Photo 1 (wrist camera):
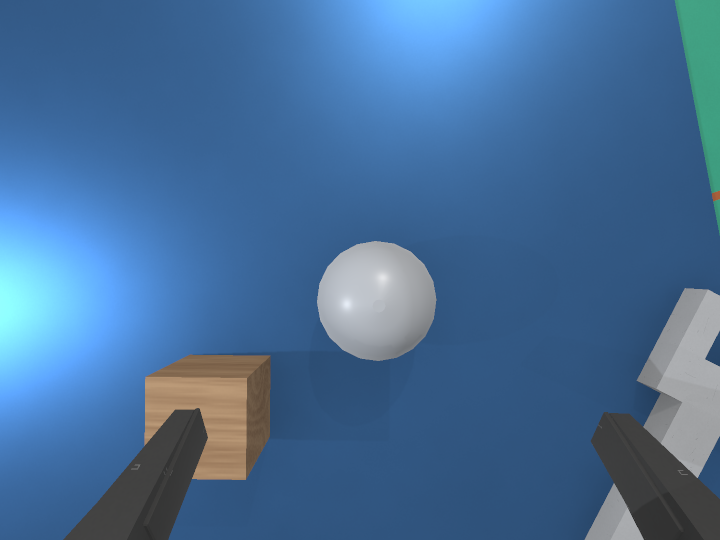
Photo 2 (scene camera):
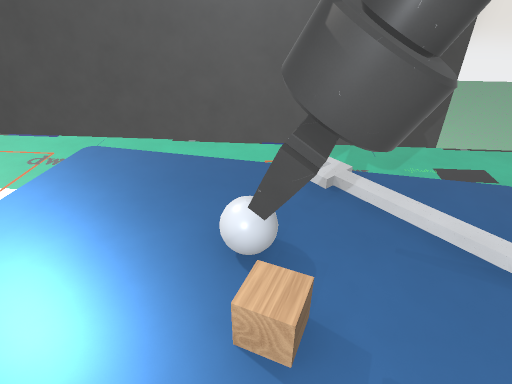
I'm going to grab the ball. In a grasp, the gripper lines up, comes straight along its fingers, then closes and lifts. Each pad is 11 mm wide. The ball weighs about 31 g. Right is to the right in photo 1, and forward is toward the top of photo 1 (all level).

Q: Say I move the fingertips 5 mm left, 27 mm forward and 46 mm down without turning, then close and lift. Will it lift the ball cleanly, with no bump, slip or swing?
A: Yes

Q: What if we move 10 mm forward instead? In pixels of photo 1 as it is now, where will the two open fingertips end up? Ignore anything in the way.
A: (204, 386) and (596, 389)

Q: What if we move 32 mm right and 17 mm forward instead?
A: (325, 357) and (719, 360)

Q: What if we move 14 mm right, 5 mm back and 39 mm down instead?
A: (286, 395) and (570, 398)

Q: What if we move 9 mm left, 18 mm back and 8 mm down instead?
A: (183, 473) and (546, 477)

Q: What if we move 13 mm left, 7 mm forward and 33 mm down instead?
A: (203, 365) and (501, 367)

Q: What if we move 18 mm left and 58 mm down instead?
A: (216, 367) and (468, 369)
